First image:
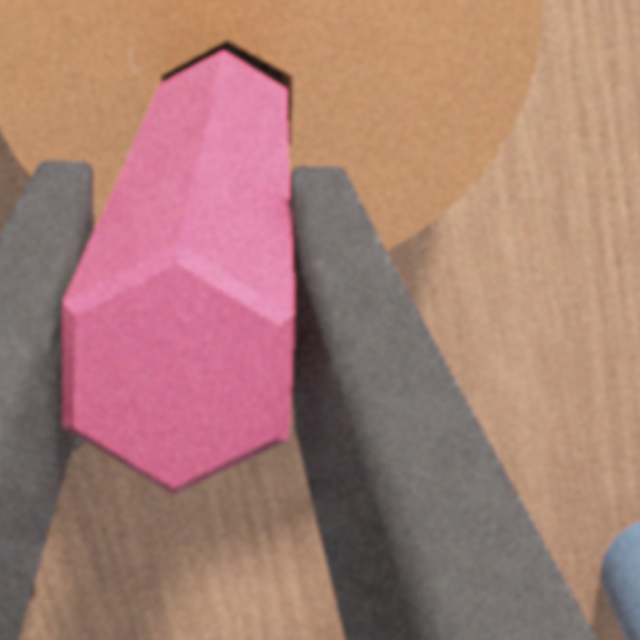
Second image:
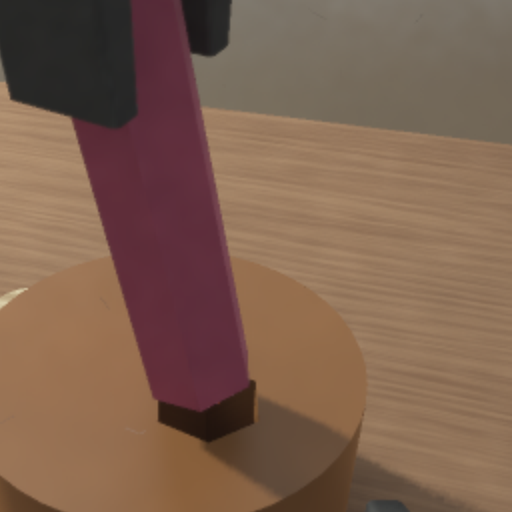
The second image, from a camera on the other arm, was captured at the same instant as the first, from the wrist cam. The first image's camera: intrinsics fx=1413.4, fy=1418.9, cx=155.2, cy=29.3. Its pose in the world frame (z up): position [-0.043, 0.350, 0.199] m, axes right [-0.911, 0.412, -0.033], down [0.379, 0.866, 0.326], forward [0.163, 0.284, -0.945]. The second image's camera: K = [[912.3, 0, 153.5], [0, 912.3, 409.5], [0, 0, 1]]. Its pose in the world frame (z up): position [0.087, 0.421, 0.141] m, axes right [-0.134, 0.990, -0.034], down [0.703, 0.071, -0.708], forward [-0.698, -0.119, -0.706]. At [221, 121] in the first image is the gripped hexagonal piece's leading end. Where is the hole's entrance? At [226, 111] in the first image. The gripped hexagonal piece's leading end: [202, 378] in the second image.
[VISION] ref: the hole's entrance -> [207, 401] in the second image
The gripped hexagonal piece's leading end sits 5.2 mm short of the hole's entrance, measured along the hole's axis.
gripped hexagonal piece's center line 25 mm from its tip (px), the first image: [212, 174]
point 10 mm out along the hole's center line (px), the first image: [227, 143]
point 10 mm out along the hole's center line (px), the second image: [208, 355]
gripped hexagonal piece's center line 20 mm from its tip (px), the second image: [177, 275]
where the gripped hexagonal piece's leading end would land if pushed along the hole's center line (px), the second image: [201, 402]
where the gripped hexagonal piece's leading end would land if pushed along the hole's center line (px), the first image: [221, 105]

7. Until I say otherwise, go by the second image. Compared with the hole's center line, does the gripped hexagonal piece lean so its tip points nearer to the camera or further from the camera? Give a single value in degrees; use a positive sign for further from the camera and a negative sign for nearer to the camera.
-3

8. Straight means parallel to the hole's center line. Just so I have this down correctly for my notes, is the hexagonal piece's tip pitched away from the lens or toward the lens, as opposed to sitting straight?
Toward

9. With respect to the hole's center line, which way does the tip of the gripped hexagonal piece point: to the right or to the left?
right

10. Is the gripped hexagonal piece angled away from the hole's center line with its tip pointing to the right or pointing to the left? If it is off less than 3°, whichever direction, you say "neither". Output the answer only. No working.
right

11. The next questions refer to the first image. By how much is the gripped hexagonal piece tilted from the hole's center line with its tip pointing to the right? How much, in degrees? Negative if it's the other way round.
3

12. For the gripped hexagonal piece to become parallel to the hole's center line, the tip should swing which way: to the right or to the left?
left

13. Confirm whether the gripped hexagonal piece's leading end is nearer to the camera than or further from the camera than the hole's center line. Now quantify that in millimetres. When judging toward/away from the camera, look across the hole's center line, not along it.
nearer, 0.7 mm
